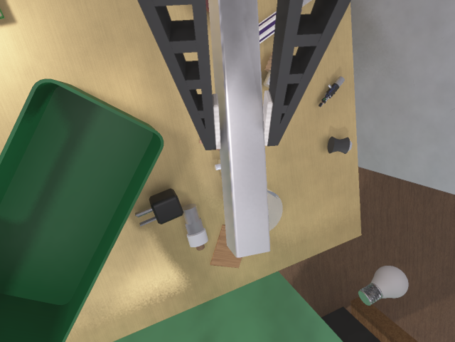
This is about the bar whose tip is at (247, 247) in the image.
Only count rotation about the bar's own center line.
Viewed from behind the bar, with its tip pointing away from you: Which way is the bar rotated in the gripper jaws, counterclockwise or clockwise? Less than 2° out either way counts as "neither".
counterclockwise
